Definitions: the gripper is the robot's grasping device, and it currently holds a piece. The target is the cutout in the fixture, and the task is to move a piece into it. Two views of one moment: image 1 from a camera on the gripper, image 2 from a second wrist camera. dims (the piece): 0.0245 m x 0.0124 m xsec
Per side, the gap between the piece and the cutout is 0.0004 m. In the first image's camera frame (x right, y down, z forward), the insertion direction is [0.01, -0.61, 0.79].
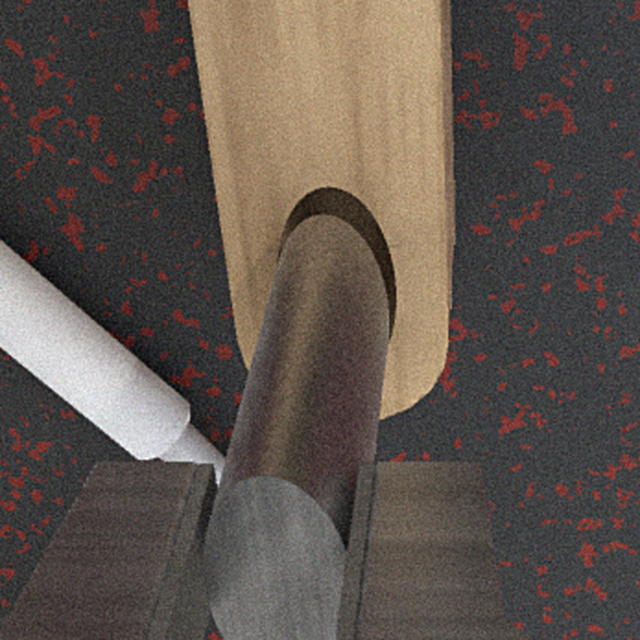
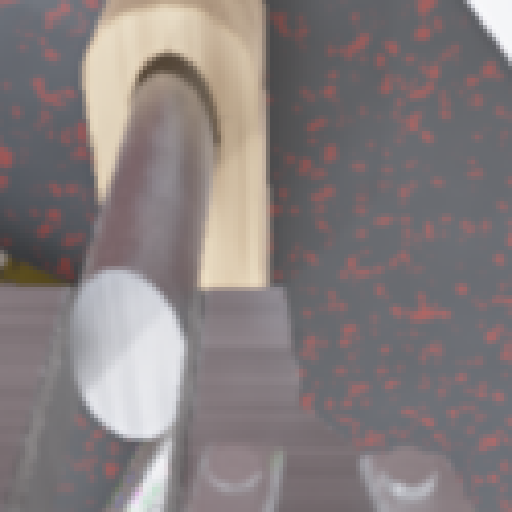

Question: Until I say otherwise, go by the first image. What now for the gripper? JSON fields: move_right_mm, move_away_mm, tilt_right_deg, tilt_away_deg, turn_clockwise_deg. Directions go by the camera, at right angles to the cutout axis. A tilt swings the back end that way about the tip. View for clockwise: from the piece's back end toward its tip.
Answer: {"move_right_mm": 0.0, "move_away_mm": 0.0, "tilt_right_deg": 0, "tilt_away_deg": 0, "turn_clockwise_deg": 0}
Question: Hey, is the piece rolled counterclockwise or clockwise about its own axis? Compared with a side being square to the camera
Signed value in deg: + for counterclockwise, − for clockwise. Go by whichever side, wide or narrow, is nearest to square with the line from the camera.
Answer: 13
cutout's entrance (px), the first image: (337, 289)
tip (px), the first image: (332, 315)
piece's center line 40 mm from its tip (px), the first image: (283, 570)
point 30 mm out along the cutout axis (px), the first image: (305, 456)
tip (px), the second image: (170, 151)
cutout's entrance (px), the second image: (174, 132)
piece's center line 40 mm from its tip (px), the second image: (132, 345)
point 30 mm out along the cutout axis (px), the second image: (149, 258)
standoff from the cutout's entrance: 5.4 mm
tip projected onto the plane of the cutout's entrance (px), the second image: (174, 132)
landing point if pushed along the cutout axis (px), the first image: (337, 289)
